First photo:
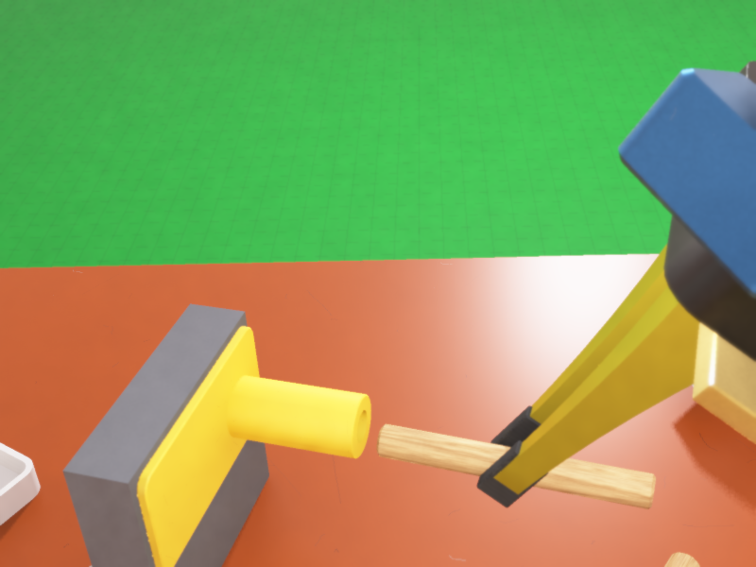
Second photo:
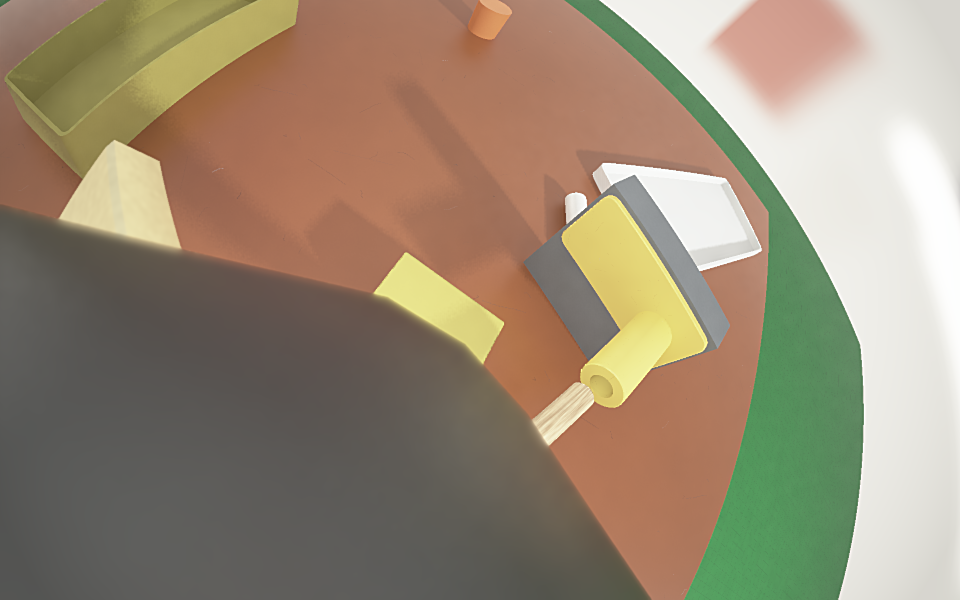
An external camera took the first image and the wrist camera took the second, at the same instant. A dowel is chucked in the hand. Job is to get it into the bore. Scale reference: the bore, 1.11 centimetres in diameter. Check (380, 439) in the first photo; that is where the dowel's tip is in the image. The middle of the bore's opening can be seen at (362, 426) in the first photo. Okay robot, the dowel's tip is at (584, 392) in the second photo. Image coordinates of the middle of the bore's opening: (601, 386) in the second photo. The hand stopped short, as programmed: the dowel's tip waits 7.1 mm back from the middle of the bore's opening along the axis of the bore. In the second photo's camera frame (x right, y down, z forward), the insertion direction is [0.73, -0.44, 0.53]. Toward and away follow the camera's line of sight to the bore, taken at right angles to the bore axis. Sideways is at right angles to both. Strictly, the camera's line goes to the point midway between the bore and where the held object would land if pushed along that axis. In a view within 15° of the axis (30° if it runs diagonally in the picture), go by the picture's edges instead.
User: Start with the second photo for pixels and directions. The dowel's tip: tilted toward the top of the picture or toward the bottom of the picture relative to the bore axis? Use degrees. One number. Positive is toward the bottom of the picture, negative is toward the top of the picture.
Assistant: +1
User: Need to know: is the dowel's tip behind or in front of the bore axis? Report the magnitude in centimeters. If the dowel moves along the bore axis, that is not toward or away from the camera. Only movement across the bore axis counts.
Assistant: 0.11 cm behind
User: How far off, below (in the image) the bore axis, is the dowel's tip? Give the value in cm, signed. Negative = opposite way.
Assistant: -0.31
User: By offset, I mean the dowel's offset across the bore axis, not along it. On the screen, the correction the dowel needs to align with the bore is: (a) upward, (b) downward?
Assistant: (b) downward
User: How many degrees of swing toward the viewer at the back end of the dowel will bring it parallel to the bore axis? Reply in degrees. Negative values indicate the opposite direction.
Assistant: 0
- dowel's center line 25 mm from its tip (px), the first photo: (455, 454)
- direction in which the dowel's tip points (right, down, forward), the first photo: [-0.95, -0.14, 0.27]
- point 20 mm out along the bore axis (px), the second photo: (570, 417)
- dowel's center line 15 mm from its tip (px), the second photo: (559, 415)
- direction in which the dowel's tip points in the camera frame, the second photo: [0.74, -0.42, 0.52]
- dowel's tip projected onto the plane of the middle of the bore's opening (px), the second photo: (594, 382)
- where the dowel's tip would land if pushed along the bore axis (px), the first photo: (360, 436)
